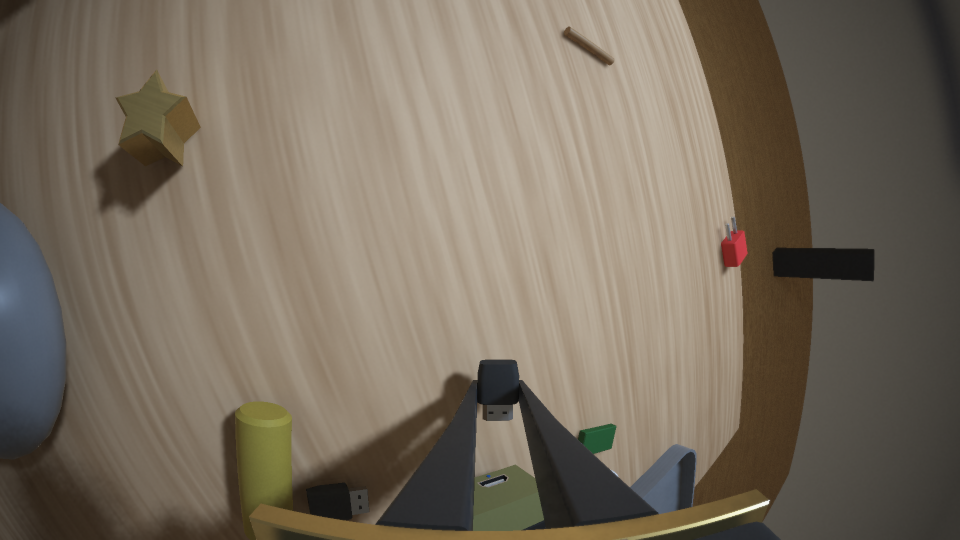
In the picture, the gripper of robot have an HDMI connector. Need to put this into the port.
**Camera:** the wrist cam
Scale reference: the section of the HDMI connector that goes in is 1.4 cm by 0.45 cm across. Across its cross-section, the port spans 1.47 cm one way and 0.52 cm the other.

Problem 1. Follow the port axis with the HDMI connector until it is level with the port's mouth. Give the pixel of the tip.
[496, 481]
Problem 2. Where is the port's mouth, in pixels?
[494, 481]
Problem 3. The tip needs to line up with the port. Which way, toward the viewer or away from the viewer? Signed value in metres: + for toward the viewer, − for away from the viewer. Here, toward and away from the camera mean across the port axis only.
-0.0004
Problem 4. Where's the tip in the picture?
[497, 419]
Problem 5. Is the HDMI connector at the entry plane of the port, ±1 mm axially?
No
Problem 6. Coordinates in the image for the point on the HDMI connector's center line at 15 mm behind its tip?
[498, 389]
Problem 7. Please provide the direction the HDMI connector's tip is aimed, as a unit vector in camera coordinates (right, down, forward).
[0.00, 1.00, 0.02]
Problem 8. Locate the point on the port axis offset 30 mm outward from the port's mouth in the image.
[495, 429]
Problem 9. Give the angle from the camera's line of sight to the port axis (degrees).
56
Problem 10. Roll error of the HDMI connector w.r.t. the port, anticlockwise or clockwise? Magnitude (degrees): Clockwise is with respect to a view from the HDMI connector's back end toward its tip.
31 degrees clockwise
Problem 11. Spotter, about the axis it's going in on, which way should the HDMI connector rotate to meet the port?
Counterclockwise
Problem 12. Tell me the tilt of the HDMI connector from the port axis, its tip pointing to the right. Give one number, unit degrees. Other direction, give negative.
0
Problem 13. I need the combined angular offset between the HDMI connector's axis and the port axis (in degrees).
1
